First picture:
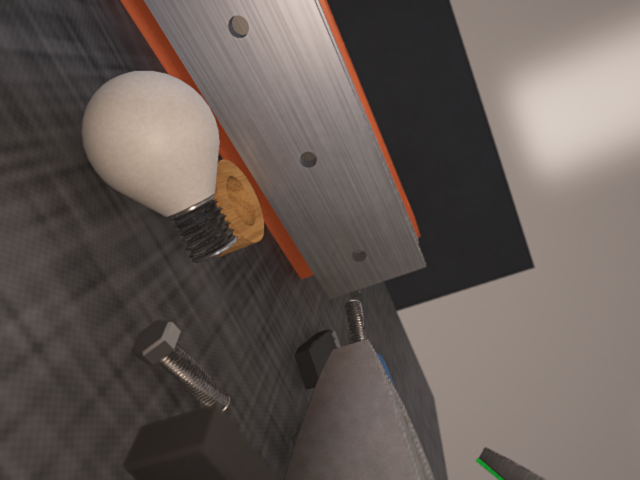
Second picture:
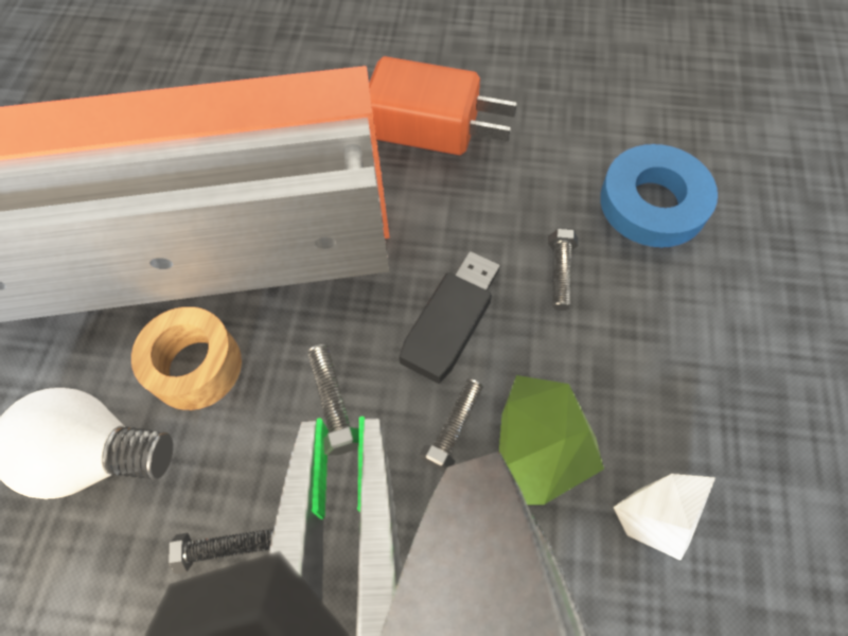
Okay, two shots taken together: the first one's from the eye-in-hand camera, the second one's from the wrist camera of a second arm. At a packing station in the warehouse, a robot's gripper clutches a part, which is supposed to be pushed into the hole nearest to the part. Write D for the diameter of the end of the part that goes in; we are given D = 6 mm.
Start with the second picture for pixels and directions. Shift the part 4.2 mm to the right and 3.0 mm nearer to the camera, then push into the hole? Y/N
No. Tilt the part's back end 10 degrees to the left, pivoting on its tip. Then make that move, and slide it straight in.
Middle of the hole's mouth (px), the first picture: [358, 255]
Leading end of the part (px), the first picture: [353, 304]
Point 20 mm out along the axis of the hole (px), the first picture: [362, 287]
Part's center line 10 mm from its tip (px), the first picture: [356, 328]
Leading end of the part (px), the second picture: [317, 349]
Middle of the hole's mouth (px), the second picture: [325, 243]
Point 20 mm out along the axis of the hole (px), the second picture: [329, 302]
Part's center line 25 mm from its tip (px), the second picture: [341, 434]
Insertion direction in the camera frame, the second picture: [-0.14, -0.89, 0.44]
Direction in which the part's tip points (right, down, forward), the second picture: [-0.32, -0.86, 0.41]
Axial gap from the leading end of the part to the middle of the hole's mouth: 32.7 mm
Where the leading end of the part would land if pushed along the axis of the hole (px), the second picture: [311, 249]
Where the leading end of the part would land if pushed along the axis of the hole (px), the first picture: [349, 249]
